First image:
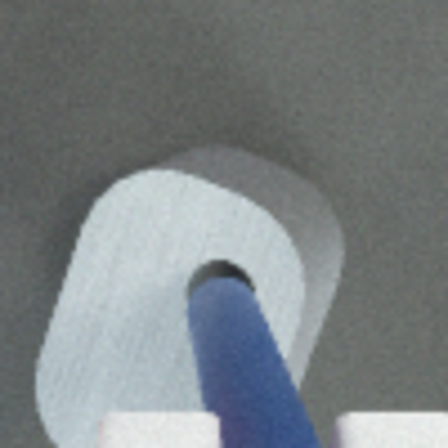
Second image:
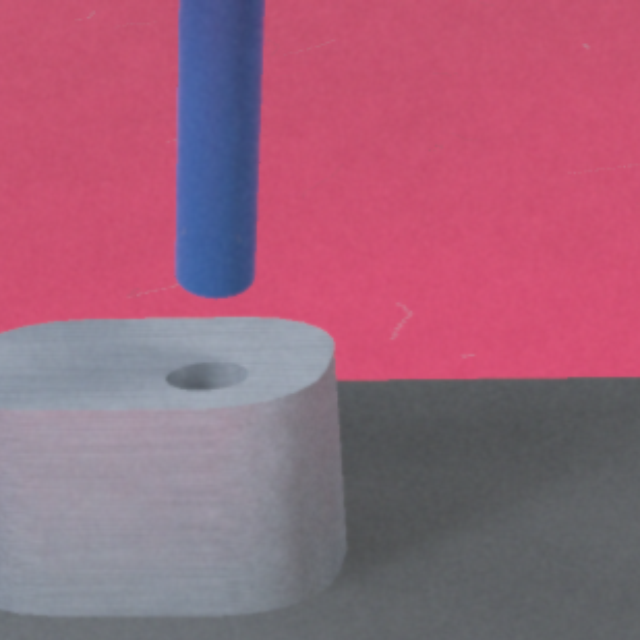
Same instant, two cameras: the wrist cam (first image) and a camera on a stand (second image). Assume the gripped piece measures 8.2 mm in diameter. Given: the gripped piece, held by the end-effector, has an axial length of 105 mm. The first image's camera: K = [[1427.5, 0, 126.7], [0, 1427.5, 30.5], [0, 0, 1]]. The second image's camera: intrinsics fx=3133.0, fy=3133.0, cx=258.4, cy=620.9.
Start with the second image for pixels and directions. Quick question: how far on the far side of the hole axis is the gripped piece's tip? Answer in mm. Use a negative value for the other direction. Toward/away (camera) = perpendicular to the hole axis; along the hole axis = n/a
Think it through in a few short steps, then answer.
The second image: tip at (215, 274), hole at (207, 376)
The first image: tip at (223, 313), hole at (221, 295)
Let g be the gap along the axis, d the offset away from the second image's camera, and s the offset to the right in the second image
s ≈ 1.6 mm
In the second image it looks 10.3 mm out along the axis: 0.94 g + 0.33 d = 10.3
In the first image it looks 1.7 mm across the axis (down is positive): -0.76 d - 0.65 s = 1.7
Solving: g = 12.2 mm, d = -3.6 mm
Final answer: -3.6
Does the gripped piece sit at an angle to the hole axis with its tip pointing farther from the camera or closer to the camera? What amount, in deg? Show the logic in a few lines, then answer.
If it were straight, the gripped piece would be seen about 73° from end-on
It's seen about 53° from end-on
Its rear end leans 73 - 53 = 20° closer to the camera, so its tip points farther from the camera
Final answer: 20° farther
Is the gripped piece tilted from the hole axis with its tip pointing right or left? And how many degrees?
5° left
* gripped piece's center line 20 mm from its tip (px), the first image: (237, 359)
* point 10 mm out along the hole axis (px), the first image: (196, 315)
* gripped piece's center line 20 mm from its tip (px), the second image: (219, 109)
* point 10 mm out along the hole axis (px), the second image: (200, 284)
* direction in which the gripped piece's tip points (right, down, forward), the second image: [-0.03, 0.73, 0.68]
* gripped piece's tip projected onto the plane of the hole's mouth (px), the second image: (223, 386)
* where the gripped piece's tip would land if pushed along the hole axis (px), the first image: (251, 289)
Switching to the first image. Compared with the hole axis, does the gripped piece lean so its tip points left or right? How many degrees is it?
20° left
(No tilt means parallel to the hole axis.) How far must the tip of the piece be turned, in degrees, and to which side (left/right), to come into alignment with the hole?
20 degrees, right
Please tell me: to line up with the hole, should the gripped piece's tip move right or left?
left
